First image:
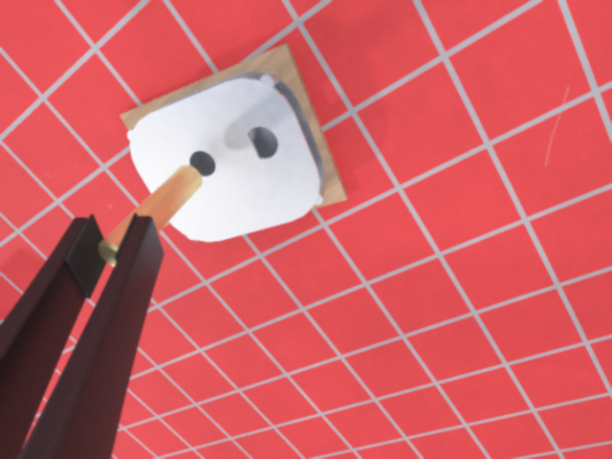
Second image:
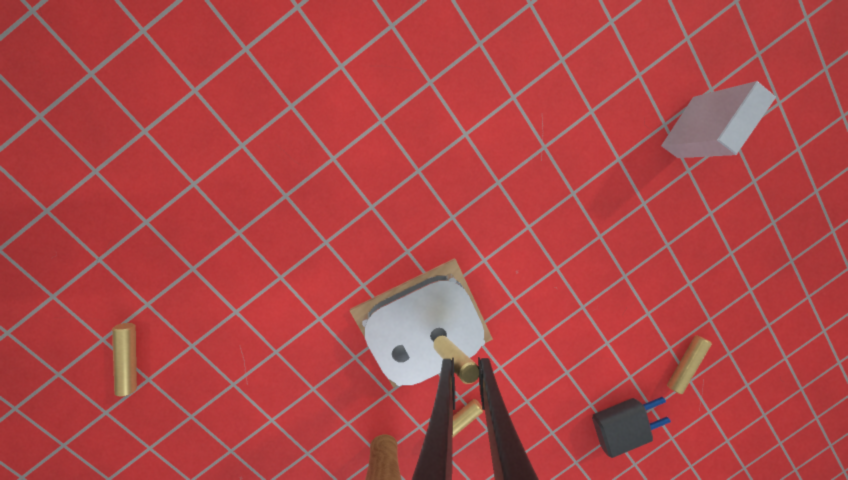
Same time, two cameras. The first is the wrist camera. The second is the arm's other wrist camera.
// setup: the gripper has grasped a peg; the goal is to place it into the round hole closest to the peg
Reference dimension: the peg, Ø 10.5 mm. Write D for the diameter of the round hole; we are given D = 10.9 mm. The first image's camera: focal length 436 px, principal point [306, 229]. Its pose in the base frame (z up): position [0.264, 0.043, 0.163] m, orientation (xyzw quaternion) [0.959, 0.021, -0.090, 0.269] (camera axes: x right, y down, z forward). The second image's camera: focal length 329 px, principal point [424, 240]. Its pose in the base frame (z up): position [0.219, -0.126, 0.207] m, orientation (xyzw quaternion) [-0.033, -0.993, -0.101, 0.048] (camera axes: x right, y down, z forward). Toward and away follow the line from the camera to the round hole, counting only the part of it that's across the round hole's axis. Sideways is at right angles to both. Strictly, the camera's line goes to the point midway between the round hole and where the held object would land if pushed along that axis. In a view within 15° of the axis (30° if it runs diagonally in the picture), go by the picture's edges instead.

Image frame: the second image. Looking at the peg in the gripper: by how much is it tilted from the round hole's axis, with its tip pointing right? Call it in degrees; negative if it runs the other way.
-11.9

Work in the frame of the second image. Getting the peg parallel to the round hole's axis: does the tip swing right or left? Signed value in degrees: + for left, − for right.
-11.9

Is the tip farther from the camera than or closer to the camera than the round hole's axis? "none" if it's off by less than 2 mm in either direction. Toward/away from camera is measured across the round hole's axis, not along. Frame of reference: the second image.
none

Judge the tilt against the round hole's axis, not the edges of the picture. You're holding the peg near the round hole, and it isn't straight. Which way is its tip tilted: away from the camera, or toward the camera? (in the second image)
away

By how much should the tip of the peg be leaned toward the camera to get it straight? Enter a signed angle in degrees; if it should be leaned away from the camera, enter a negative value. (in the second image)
7.5°
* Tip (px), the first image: [191, 175]
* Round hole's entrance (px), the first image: [202, 164]
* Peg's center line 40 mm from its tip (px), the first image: [121, 247]
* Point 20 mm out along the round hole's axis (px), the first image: [180, 186]
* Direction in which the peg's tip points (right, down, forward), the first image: [0.35, -0.63, 0.70]
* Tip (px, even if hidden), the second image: [441, 343]
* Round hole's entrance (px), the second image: [438, 335]
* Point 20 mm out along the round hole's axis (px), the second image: [443, 352]
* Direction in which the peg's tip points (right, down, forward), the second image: [-0.26, -0.01, 0.97]
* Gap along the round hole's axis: 10.7 mm
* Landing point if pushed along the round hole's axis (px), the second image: [438, 335]
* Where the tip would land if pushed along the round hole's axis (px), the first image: [202, 164]

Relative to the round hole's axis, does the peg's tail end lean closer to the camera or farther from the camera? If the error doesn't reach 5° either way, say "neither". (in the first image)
Farther

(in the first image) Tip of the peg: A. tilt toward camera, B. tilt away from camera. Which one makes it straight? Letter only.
B
